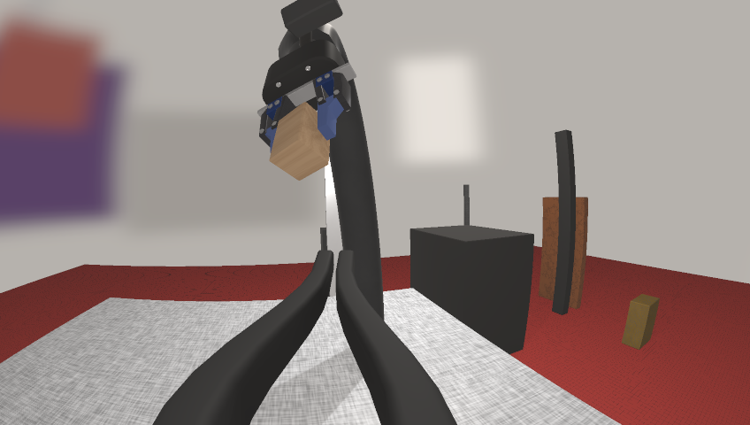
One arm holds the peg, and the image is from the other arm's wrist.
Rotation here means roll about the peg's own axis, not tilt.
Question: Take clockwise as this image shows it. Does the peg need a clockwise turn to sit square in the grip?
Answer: Yes
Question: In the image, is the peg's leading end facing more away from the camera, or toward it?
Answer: Toward
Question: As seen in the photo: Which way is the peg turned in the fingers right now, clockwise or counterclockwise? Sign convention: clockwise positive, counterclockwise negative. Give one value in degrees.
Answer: -11.5
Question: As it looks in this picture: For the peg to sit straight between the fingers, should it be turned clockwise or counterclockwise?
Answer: Clockwise
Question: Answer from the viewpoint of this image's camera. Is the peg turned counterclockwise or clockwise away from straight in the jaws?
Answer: Counterclockwise
